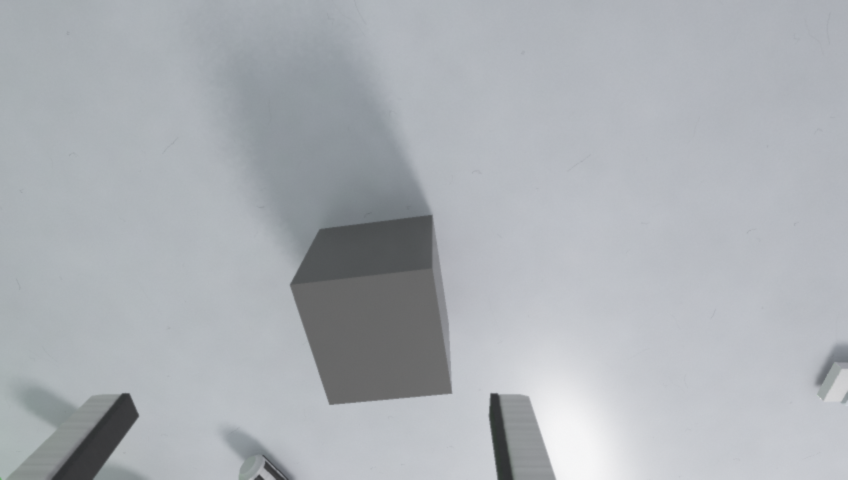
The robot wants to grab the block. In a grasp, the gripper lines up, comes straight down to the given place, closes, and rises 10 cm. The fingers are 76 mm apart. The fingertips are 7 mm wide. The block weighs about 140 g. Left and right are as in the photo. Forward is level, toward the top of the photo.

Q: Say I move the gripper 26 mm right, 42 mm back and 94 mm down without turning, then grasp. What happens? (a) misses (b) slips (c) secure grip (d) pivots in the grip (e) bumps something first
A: e

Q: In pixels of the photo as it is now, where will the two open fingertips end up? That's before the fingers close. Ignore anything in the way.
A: [346, 308] and [517, 308]

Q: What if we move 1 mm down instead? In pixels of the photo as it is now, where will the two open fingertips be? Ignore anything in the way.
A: [137, 401] and [488, 401]

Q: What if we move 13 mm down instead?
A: [166, 363] and [483, 362]
